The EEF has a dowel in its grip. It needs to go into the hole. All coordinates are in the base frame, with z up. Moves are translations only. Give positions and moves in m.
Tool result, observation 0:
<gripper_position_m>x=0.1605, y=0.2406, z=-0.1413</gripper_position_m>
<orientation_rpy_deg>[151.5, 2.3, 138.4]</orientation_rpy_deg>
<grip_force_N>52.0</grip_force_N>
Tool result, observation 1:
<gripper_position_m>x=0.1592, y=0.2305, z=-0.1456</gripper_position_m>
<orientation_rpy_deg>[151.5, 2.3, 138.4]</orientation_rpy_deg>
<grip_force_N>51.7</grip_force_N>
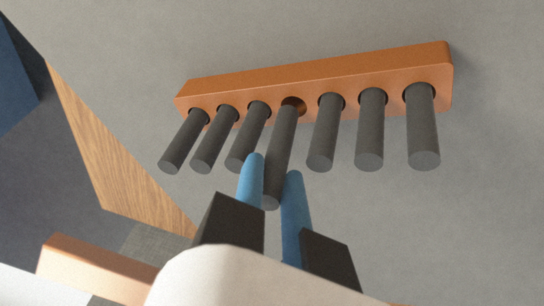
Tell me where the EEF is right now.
x=0.1592, y=0.2305, z=-0.1456
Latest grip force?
51.7 N
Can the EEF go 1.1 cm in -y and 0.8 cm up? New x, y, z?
x=0.1592, y=0.2195, z=-0.1376
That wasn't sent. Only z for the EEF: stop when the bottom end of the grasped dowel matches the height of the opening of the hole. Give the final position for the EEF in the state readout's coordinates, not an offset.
x=0.1592, y=0.2305, z=-0.1493
